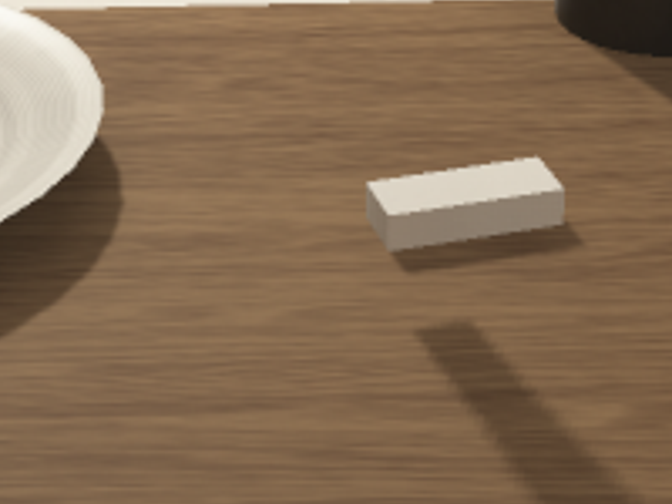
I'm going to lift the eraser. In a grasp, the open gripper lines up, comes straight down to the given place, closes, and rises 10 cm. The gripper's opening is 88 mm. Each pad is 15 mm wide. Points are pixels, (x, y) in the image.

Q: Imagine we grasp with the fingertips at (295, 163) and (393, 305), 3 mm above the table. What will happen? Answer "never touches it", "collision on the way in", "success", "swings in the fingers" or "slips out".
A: never touches it
